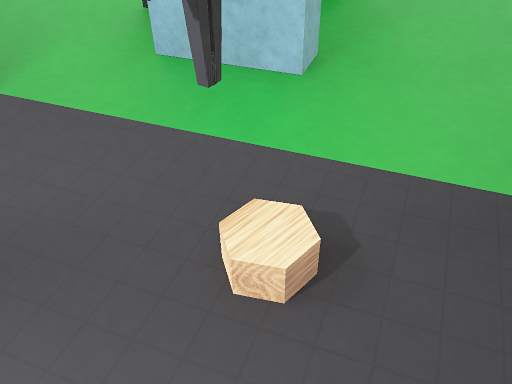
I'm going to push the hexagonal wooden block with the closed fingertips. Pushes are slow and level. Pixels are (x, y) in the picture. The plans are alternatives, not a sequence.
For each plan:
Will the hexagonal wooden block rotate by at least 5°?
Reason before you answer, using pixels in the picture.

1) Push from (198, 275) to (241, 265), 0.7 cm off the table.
Center of mass: (268, 248)
The line of the push goes through the center of mass.
That leaves almost no lever to turn it.
Answer: No

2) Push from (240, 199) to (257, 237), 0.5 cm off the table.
Center of mass: (268, 248)
The line of the push goes through the center of mass.
That leaves almost no lever to turn it.
Answer: No
